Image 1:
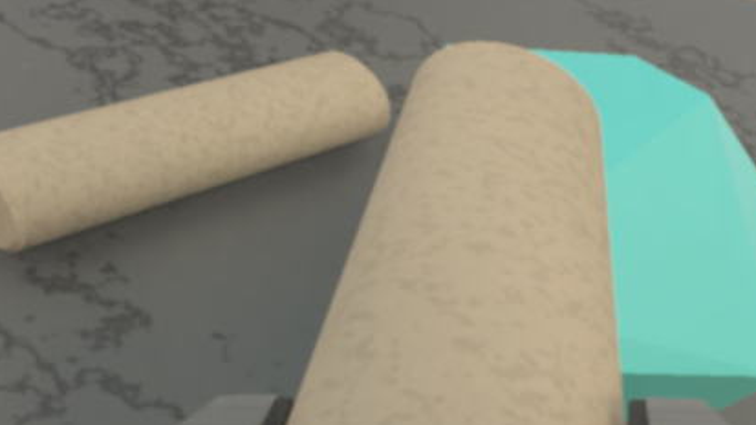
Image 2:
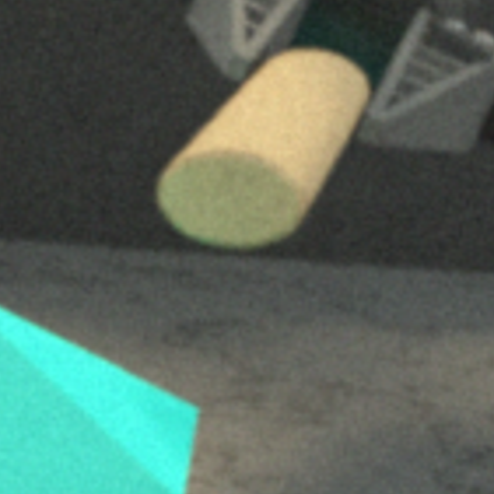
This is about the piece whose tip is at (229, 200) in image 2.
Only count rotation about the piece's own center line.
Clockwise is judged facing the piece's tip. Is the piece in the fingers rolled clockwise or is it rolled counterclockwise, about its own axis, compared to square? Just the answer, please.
counterclockwise
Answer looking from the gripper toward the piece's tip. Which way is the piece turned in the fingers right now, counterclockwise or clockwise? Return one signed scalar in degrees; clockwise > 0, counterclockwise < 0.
20
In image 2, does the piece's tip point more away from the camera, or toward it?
toward
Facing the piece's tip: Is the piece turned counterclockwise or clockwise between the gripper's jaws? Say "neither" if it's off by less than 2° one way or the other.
counterclockwise
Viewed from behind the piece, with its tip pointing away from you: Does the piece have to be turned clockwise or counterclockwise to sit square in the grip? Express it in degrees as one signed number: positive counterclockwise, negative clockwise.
20
